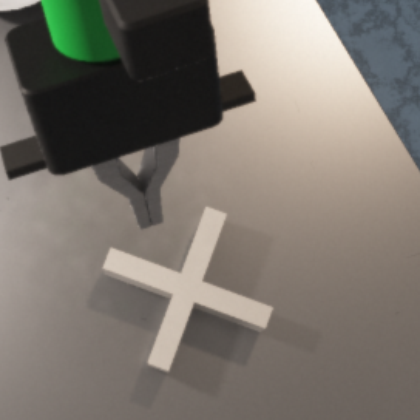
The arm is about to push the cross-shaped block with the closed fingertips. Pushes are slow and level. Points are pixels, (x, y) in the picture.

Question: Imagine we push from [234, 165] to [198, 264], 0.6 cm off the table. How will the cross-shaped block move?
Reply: It slides along with almost no turn.
